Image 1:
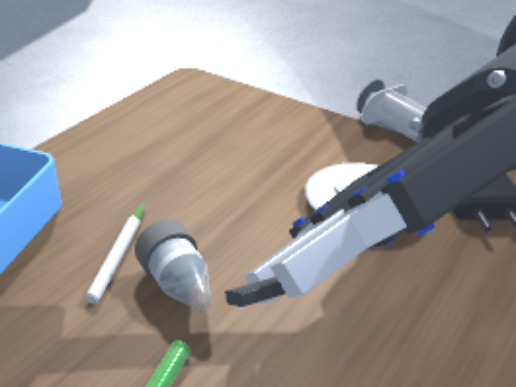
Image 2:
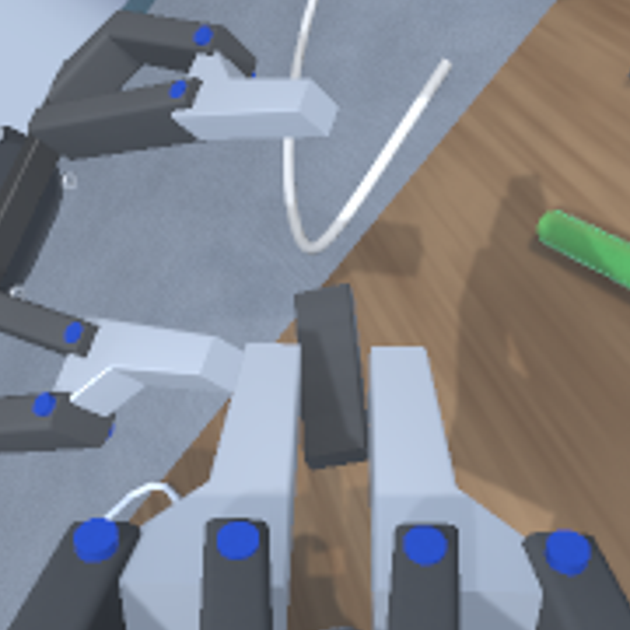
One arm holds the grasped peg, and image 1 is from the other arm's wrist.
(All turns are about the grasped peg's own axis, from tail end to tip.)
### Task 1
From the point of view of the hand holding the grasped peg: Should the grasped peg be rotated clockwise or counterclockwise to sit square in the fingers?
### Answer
Clockwise

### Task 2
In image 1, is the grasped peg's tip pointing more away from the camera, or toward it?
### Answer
Toward

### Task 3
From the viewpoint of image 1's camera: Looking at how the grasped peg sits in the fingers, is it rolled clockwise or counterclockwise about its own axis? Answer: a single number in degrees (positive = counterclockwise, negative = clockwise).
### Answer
-14
